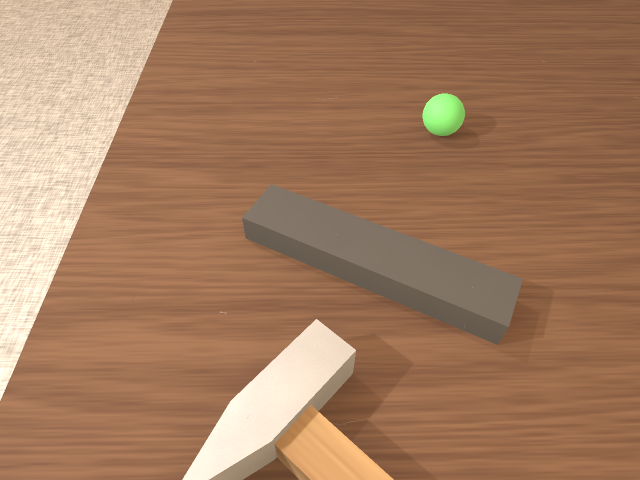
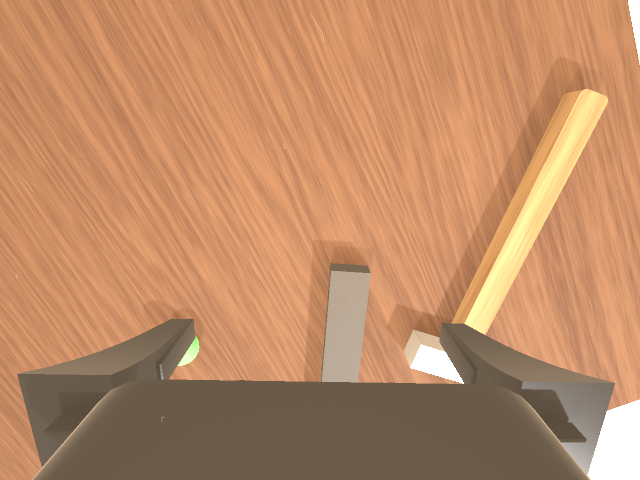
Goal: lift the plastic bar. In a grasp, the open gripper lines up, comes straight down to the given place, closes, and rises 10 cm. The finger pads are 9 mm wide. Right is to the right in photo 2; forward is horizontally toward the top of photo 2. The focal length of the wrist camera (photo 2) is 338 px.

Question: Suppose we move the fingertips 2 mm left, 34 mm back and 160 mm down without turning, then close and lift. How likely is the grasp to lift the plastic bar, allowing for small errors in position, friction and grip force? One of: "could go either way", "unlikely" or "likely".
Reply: could go either way

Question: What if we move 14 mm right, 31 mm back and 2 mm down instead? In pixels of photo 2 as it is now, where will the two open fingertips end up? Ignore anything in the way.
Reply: (236, 389) and (463, 392)

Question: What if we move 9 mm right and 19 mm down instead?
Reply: (230, 305) and (445, 309)

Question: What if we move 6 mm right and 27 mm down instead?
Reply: (227, 298) and (432, 301)
